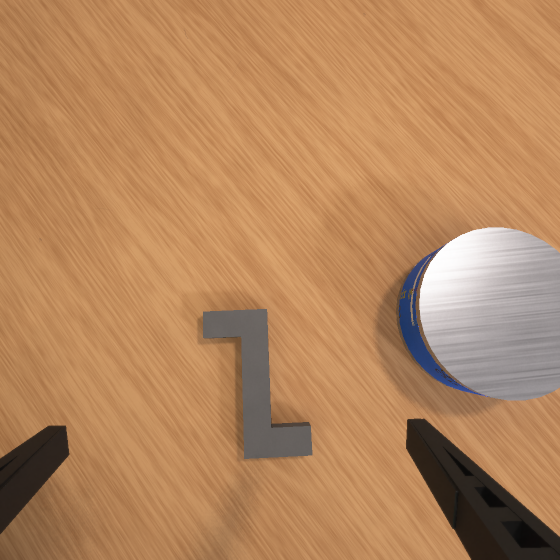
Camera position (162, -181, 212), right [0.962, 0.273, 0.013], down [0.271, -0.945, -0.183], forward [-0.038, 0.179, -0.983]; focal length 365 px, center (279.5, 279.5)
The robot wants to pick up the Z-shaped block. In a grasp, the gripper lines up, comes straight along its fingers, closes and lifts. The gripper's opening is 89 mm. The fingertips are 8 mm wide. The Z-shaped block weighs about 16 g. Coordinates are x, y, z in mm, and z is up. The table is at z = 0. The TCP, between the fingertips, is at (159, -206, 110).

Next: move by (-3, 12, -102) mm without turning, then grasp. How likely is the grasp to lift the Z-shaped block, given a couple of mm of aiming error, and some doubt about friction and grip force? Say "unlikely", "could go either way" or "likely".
likely

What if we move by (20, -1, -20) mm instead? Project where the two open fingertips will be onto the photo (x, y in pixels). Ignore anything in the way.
(162, 447) and (445, 441)

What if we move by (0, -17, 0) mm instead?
(41, 510) and (391, 502)
